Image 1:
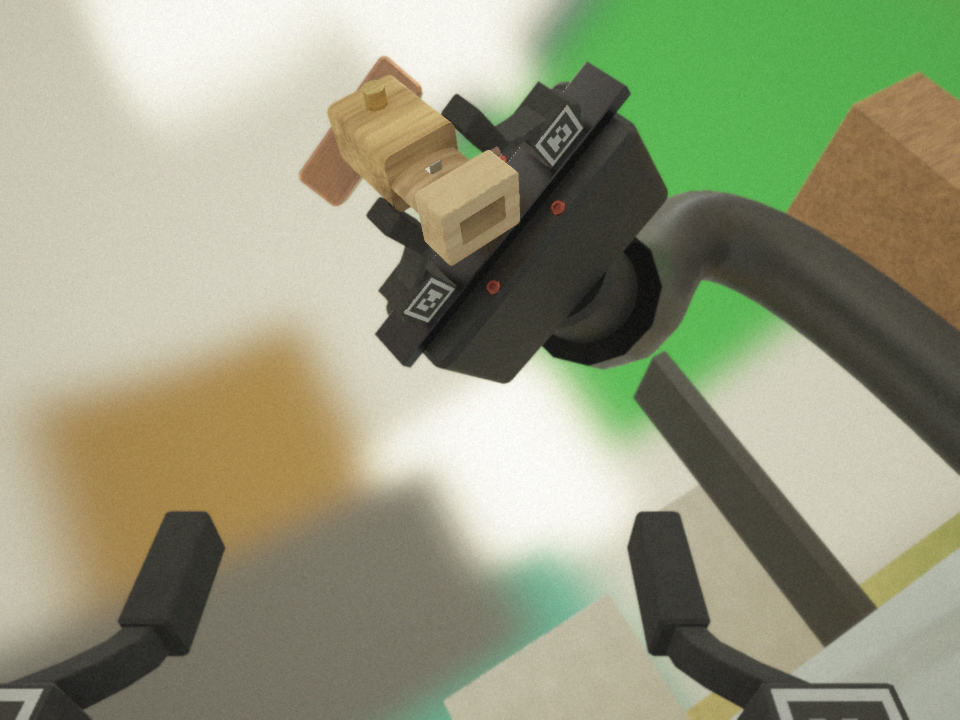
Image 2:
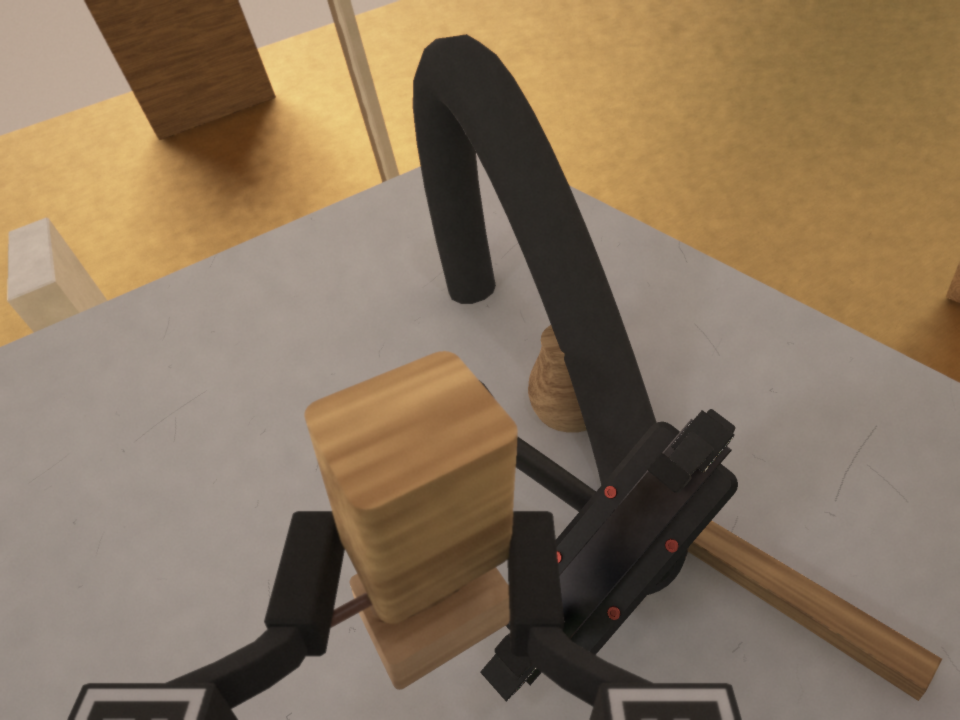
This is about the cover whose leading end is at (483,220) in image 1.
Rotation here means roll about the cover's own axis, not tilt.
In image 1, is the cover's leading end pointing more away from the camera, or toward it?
Toward
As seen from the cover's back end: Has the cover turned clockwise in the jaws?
No
